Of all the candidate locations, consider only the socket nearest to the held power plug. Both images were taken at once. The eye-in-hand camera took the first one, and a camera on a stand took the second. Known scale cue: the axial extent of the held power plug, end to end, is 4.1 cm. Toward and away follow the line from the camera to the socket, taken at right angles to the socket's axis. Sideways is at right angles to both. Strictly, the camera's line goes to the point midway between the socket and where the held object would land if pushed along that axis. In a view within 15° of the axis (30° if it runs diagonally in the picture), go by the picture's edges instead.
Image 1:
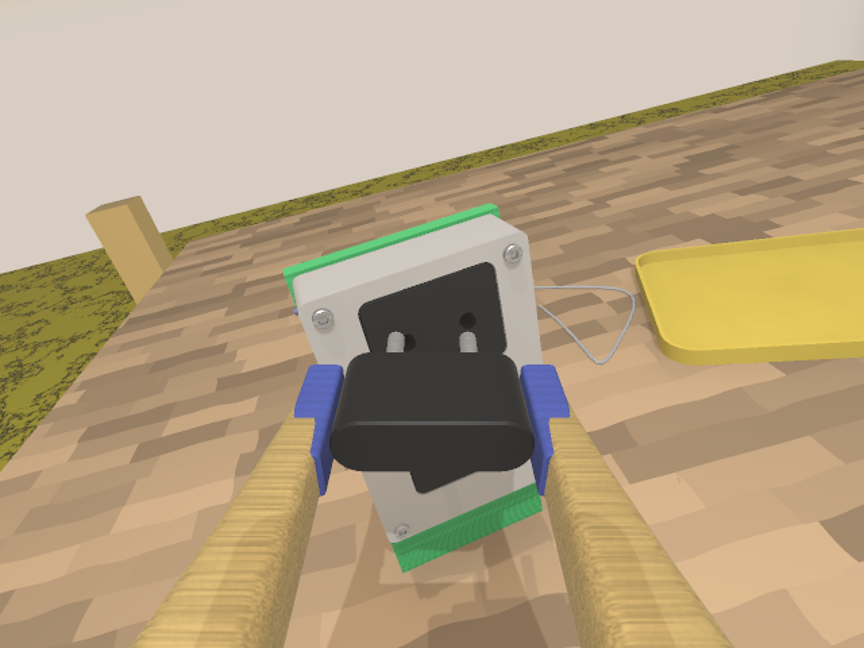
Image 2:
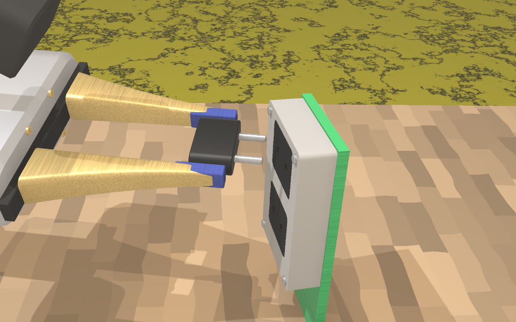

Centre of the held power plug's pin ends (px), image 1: x=432, y=337
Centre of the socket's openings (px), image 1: x=438, y=331
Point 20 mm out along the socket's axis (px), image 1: x=463, y=366
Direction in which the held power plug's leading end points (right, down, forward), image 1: [0.00, -0.52, 0.86]
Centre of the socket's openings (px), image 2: x=281, y=158
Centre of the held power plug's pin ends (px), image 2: x=264, y=149
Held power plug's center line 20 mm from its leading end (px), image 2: x=230, y=146
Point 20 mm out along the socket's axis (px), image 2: x=247, y=161
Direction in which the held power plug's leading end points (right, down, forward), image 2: [0.99, 0.08, -0.07]
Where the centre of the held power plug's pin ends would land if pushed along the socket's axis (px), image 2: x=280, y=148
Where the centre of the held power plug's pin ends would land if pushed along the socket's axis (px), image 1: x=421, y=322

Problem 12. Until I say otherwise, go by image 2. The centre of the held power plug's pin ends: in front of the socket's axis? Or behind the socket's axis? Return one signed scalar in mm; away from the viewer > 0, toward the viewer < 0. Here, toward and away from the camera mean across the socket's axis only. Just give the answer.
0.8

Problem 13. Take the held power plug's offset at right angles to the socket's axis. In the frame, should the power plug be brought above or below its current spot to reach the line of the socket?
Below

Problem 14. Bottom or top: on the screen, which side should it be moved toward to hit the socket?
bottom

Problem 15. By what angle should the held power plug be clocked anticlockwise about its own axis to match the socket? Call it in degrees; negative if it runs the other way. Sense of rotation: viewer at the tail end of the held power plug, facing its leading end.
12

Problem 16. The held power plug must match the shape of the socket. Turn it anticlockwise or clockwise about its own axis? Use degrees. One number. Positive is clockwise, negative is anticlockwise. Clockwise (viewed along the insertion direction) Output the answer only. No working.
-12

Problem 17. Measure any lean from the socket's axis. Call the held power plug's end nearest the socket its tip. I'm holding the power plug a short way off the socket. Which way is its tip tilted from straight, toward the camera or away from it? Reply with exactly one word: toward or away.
toward

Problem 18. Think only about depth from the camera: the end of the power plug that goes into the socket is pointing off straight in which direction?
Toward the camera
